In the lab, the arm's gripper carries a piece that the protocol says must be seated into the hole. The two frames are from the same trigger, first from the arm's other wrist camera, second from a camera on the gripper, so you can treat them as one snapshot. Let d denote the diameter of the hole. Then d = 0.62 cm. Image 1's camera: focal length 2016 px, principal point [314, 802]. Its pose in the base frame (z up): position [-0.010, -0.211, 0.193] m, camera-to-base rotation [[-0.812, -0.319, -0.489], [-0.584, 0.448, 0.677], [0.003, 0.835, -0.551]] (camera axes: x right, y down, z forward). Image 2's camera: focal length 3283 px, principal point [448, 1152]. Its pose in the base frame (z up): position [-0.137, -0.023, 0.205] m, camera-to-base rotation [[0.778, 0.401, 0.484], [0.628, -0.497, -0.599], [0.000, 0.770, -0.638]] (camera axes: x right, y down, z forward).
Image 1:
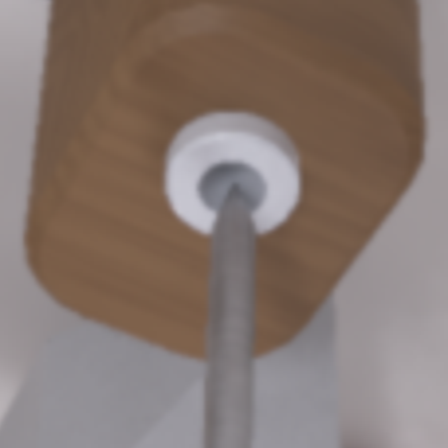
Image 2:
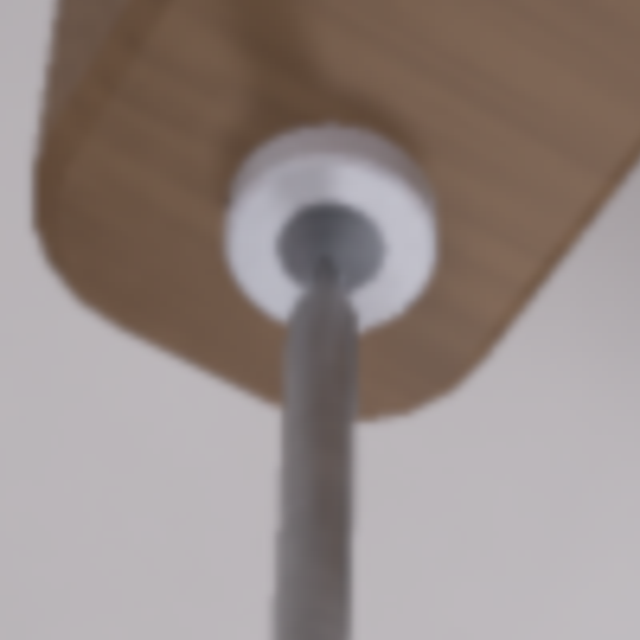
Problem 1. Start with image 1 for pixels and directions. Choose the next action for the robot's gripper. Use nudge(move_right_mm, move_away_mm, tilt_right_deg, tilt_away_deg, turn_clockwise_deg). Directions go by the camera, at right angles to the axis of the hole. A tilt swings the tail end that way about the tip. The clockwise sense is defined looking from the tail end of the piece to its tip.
nudge(-0.2, 0.6, 0, 0, 0)
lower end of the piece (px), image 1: [235, 185]
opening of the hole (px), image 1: [232, 189]
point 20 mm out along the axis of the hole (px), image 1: [227, 349]
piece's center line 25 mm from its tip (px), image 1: [229, 389]
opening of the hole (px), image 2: [330, 249]
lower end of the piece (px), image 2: [325, 259]
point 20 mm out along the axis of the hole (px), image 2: [322, 478]
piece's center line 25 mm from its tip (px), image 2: [314, 552]
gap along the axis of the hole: 0.2 mm
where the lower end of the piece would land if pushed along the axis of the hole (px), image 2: [325, 258]
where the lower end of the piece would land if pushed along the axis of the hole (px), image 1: [235, 184]

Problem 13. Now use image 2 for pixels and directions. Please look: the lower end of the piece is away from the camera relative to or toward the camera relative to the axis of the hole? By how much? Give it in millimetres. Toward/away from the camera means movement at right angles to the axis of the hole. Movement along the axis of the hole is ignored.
away, 0.6 mm
